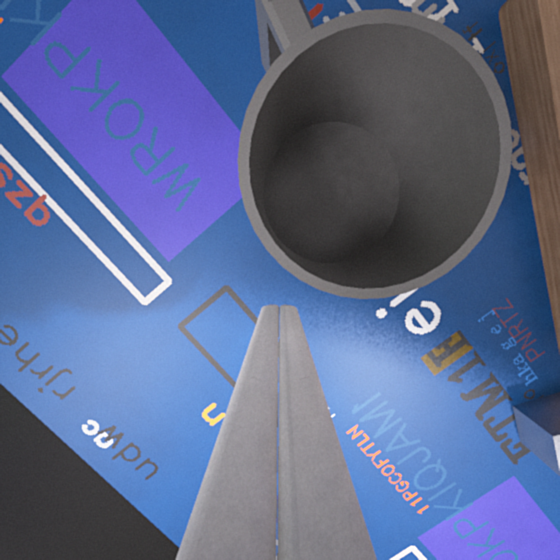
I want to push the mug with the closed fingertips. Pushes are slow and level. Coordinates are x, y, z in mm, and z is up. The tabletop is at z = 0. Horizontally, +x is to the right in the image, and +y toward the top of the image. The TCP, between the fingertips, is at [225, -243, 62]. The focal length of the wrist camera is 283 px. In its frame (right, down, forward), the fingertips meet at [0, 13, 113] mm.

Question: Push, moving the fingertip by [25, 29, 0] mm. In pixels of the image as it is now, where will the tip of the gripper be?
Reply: [345, 239]

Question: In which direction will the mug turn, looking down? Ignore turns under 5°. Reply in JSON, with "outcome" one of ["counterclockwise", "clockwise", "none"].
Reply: {"outcome": "counterclockwise"}

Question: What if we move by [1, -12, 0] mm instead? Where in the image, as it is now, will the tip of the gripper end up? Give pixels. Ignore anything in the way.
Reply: [281, 341]

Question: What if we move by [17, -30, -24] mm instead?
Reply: [313, 356]

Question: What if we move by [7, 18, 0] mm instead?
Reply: [298, 267]

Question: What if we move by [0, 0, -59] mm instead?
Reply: [279, 285]
